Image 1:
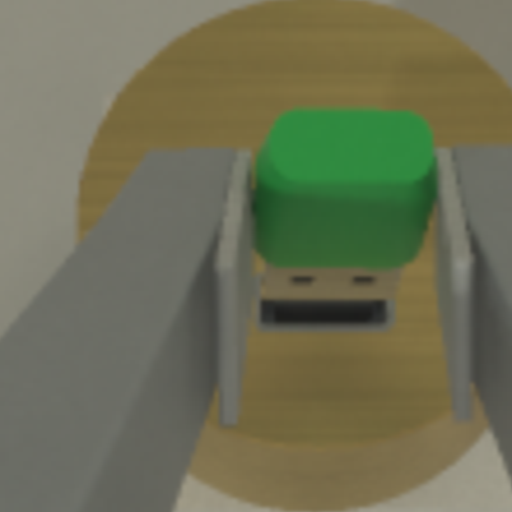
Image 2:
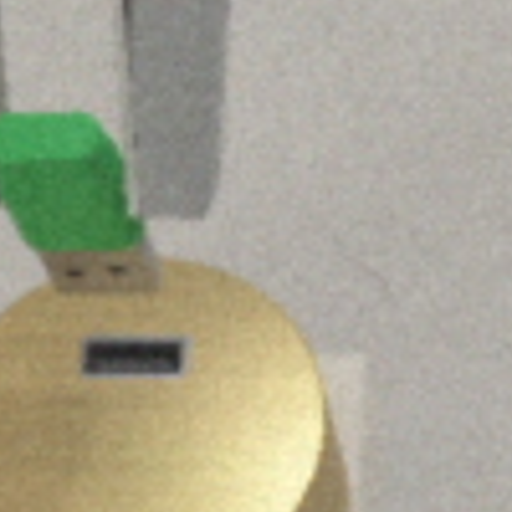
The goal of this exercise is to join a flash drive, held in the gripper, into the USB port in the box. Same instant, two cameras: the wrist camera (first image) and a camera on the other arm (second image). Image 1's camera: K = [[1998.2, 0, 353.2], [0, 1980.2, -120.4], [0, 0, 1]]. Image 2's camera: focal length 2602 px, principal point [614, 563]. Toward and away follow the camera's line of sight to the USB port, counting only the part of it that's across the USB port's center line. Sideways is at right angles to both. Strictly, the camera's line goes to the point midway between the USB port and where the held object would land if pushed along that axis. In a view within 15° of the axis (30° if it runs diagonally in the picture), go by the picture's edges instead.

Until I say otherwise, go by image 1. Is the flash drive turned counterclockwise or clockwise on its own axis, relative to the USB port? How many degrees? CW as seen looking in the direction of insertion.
0°
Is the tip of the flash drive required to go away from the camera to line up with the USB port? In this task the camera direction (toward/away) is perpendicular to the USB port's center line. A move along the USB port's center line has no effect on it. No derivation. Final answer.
Yes
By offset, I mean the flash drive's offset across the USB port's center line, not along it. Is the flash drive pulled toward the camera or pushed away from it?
pulled
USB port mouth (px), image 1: [324, 300]
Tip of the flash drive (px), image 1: [328, 276]
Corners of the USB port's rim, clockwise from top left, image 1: [261, 277], [386, 277], [387, 324], [260, 324]
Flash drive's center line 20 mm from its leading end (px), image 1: [342, 197]
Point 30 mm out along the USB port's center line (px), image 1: [330, 188]
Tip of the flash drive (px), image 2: [109, 278]
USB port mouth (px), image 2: [133, 356]
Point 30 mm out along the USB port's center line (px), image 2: [81, 231]
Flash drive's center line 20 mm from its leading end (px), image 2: [66, 189]
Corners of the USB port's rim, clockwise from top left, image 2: [85, 339], [183, 339], [180, 373], [82, 373]
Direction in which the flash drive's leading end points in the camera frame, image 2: [0.06, 0.40, 0.92]
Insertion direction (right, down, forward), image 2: [0.03, 0.40, 0.92]
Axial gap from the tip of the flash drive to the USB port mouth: 0.0148 m
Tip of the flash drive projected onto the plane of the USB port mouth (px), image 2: [133, 338]
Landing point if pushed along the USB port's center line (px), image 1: [325, 326]
